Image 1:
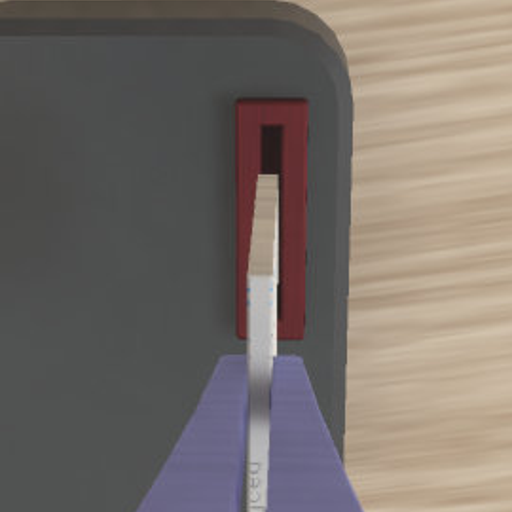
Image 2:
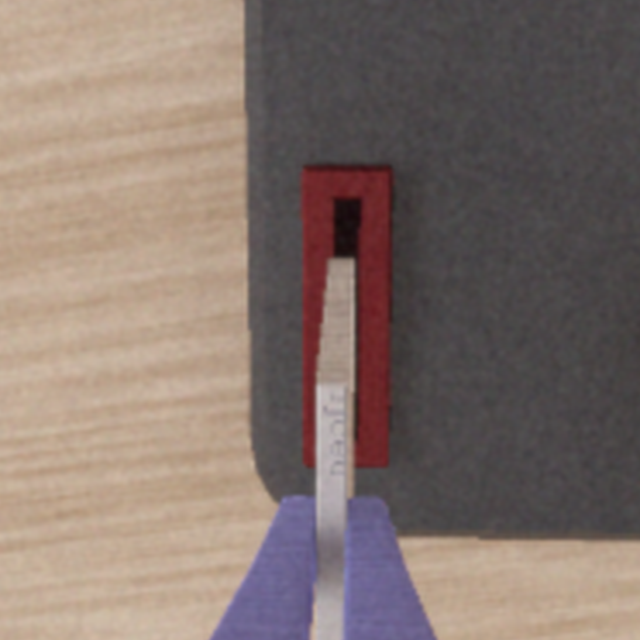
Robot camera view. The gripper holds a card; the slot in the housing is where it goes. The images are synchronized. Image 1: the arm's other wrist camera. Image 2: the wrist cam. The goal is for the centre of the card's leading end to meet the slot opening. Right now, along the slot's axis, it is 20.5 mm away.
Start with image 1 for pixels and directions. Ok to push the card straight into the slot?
Yes. It's lined up and straight, so guide it straight in.
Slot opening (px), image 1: (270, 225)
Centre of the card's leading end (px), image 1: (267, 281)
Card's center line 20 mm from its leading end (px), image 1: (263, 352)
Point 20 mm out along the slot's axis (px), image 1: (267, 280)
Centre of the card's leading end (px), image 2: (341, 395)
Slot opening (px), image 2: (346, 323)
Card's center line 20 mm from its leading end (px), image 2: (335, 483)
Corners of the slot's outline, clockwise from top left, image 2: (333, 199), (360, 200), (358, 441), (333, 441)
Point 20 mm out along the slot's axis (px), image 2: (341, 392)
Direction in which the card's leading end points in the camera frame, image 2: [0.06, -0.36, 0.93]
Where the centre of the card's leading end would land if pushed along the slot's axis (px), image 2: (346, 324)
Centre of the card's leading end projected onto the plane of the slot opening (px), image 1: (270, 225)
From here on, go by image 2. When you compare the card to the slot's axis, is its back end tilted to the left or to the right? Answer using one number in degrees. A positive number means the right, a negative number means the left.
0
